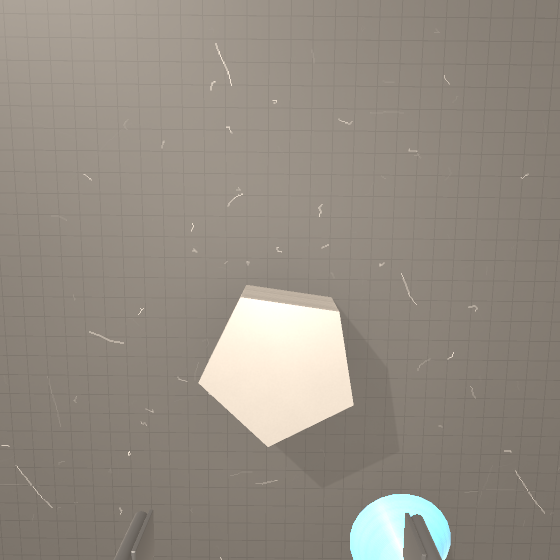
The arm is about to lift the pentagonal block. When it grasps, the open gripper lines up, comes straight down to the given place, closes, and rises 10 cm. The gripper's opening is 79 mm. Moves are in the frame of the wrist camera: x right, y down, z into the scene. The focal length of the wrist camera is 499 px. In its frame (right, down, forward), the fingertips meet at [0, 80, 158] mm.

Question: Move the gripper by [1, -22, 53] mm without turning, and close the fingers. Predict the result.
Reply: It slips out as the fingers close.
